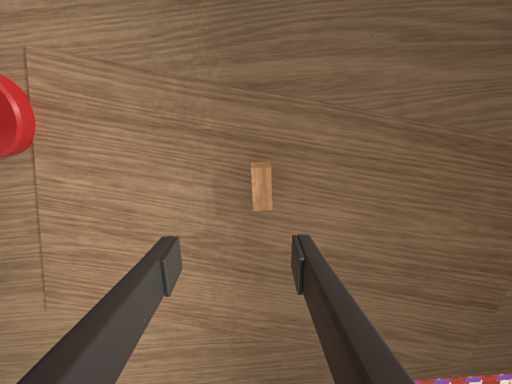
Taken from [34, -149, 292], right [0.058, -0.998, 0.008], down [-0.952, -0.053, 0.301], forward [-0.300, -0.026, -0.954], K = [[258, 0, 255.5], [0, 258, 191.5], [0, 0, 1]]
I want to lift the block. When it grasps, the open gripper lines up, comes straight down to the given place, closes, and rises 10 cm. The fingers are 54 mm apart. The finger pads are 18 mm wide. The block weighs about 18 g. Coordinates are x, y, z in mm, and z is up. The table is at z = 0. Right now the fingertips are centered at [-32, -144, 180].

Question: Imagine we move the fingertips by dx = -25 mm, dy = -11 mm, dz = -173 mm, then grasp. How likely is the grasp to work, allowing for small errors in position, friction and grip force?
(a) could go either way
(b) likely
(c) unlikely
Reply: b

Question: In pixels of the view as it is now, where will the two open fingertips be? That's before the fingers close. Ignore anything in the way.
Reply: [231, 194] and [277, 193]

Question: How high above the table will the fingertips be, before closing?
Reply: 8 mm

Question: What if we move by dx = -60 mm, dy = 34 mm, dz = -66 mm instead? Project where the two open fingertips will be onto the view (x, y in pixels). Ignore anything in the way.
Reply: [162, 272] and [229, 271]

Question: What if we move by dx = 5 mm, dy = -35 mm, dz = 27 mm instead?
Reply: [252, 282] and [391, 280]

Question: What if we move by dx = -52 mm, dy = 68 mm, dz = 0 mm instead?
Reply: [57, 330] and [156, 329]

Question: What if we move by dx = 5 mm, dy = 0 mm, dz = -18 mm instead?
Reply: [189, 227] and [287, 226]

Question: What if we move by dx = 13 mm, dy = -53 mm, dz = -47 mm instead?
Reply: [281, 201] and [364, 200]

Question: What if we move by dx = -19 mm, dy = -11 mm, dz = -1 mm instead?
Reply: [203, 285] and [308, 283]

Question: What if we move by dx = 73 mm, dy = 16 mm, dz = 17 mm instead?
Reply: [114, 86] and [273, 85]

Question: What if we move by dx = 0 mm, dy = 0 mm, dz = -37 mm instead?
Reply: [197, 220] and [283, 219]
